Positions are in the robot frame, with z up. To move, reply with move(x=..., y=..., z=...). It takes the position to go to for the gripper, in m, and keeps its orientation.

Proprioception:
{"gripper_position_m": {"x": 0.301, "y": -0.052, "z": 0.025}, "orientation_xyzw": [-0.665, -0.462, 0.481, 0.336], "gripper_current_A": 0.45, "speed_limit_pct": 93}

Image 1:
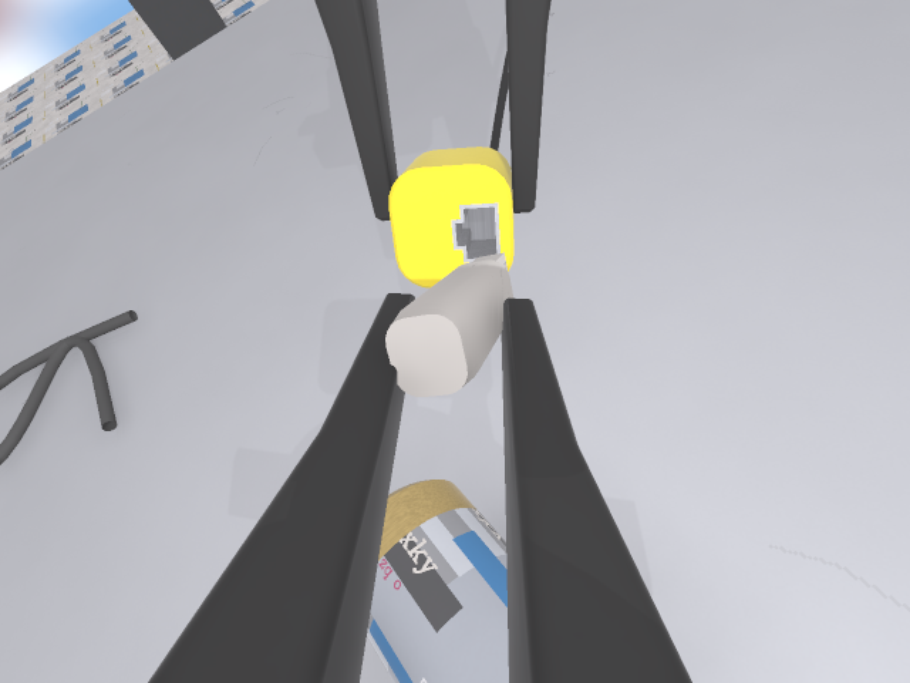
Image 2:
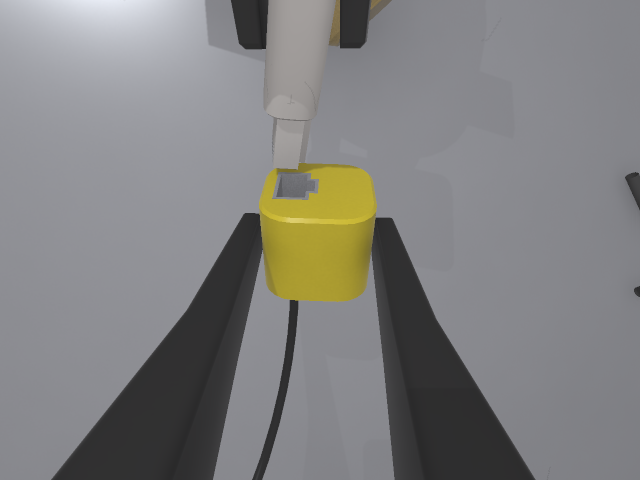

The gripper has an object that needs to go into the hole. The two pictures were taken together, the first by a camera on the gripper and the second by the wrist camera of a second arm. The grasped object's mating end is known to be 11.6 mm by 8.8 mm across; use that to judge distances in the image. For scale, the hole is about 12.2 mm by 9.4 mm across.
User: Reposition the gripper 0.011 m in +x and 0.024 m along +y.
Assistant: move(x=0.312, y=-0.028, z=0.025)
